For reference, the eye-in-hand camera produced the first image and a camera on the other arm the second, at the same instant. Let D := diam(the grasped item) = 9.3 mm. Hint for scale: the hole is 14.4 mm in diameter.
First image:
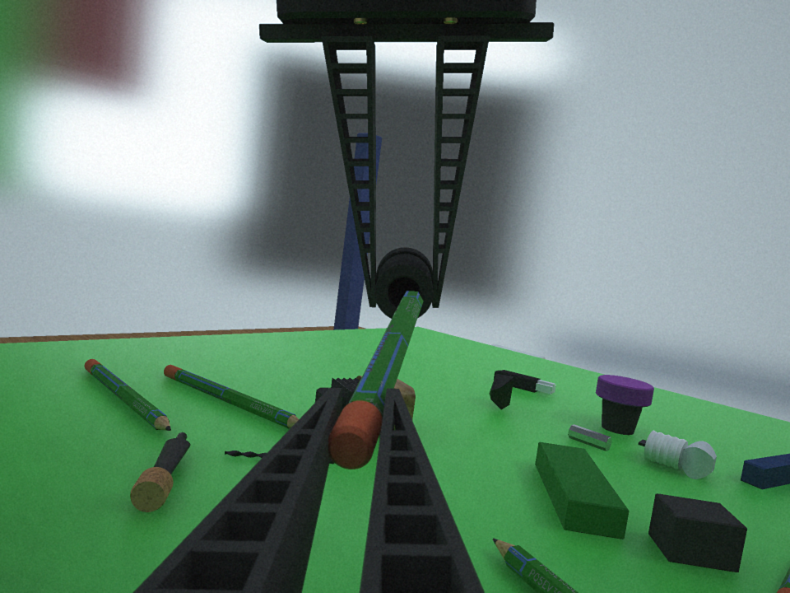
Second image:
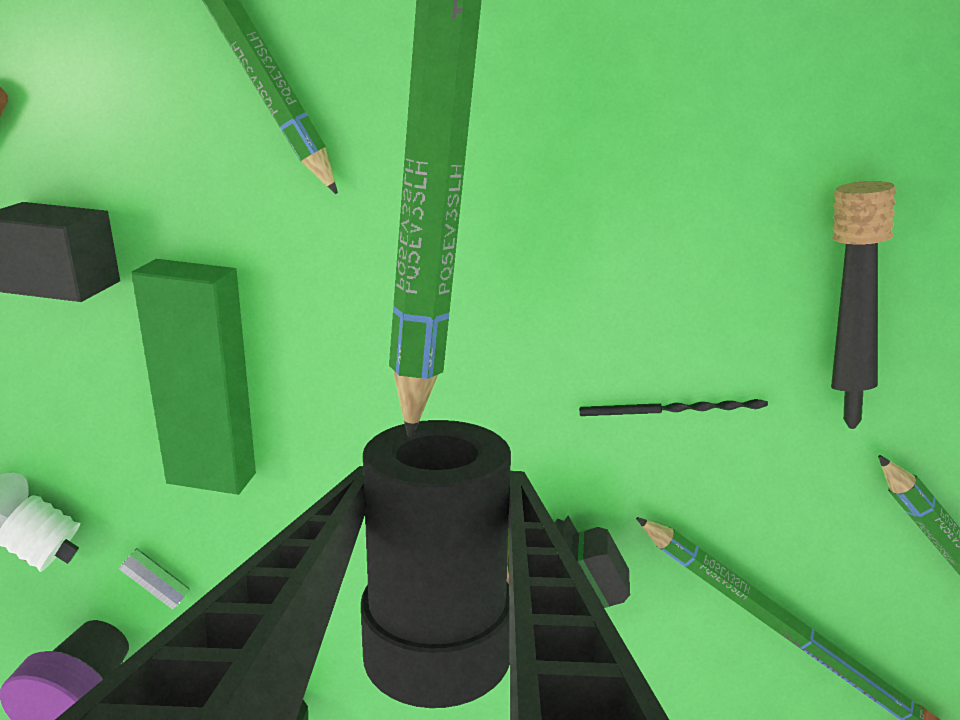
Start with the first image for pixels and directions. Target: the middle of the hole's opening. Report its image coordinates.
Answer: [404, 293]
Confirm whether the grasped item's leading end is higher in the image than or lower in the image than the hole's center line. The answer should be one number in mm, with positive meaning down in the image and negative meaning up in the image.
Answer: 0.1
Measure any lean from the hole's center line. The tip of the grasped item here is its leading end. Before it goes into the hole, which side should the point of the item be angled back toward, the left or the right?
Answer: It should be angled back toward the left.
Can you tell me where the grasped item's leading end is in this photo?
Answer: [414, 294]
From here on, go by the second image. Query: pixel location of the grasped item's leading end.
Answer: [410, 436]
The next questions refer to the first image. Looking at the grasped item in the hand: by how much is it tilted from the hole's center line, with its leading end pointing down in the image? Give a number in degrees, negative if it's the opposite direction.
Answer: 0
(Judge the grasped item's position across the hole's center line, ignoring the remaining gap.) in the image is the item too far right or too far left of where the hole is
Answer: too far right
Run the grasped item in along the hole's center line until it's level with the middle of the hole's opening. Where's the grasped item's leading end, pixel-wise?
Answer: [414, 293]
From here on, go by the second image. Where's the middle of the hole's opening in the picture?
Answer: [437, 448]
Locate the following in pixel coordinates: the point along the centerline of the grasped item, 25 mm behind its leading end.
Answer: [422, 298]
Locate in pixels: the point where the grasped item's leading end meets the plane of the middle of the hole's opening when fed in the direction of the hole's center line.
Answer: [410, 447]
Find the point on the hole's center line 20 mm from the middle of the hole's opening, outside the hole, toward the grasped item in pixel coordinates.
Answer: [436, 340]
